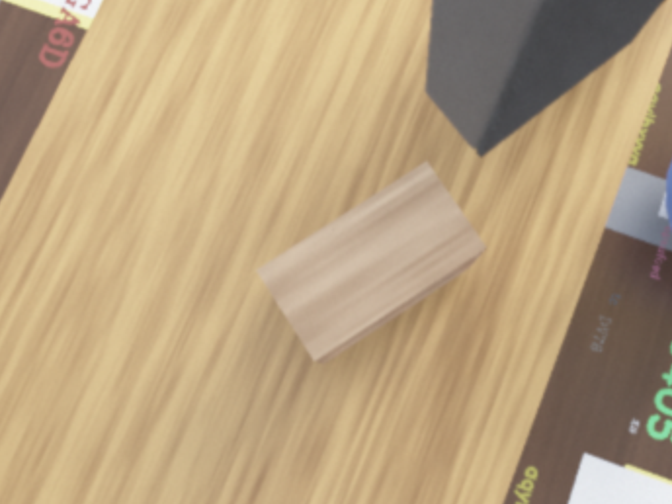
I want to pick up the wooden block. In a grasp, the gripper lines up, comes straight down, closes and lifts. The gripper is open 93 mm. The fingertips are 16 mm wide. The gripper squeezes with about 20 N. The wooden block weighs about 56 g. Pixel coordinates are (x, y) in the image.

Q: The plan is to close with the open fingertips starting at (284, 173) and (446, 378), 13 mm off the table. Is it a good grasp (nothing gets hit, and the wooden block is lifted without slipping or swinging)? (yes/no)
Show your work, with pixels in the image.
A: Way in: clear.
The fingers overlap it by 30 mm from their tips.
Width at the pads: 34 mm
Once gripped, the pads press on it head-on.
Weight: about 56 g
Center of mass: (371, 269), 2 mm horizontally from the middle of where it's gripped
The pads can hold that.
Answer: yes
